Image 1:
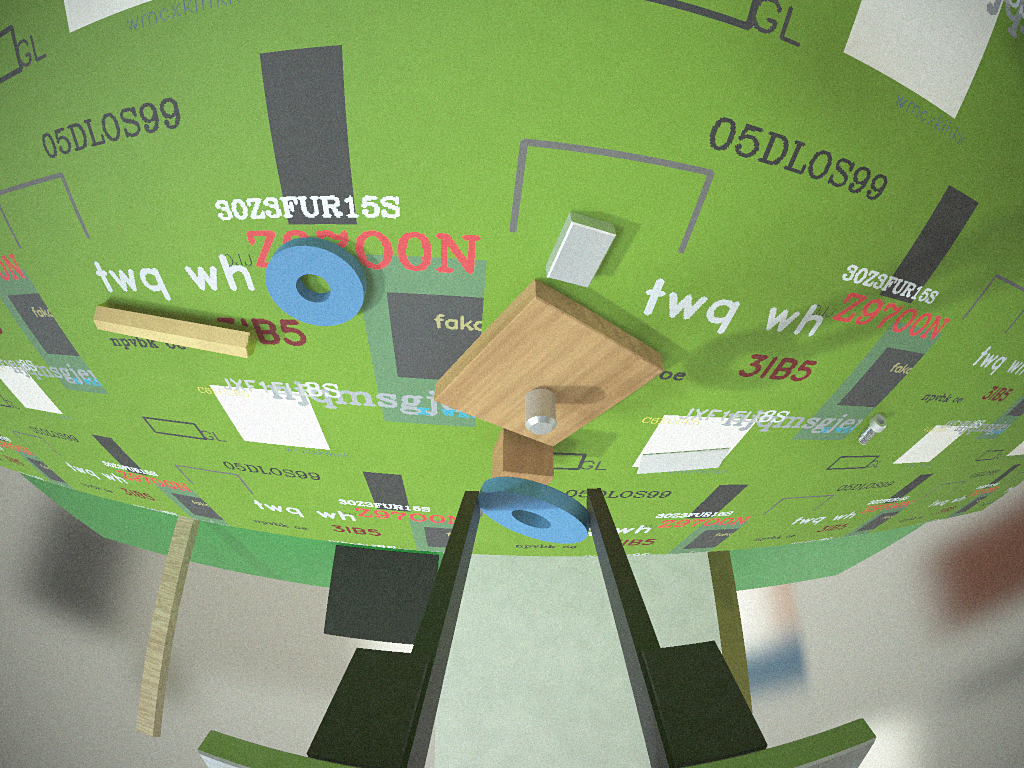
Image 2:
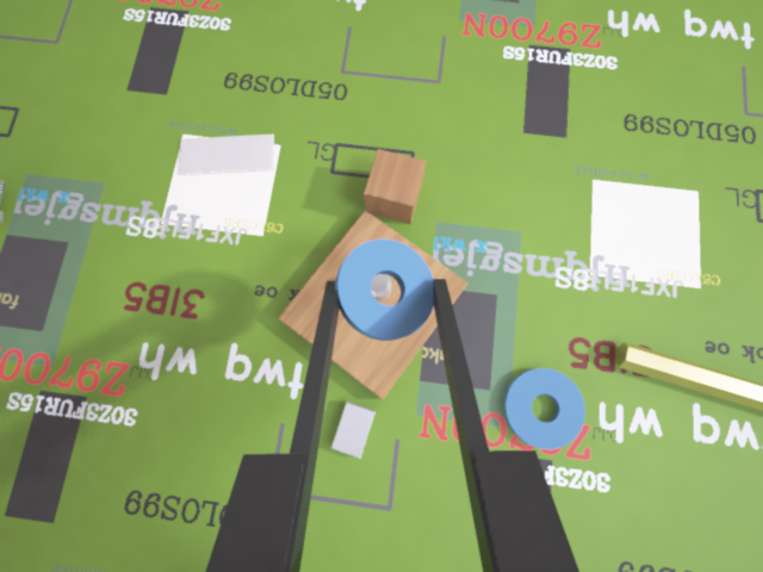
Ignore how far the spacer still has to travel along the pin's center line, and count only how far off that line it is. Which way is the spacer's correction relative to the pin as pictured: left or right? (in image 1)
Right
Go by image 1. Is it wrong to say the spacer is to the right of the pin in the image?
Yes
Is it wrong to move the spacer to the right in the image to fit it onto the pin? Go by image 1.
No
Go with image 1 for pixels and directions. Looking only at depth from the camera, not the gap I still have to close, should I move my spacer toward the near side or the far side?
Toward the far side.
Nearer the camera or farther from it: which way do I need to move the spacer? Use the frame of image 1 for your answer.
Farther from it.
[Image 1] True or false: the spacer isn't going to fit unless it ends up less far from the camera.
False
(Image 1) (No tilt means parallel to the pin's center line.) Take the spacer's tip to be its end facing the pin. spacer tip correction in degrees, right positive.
-19
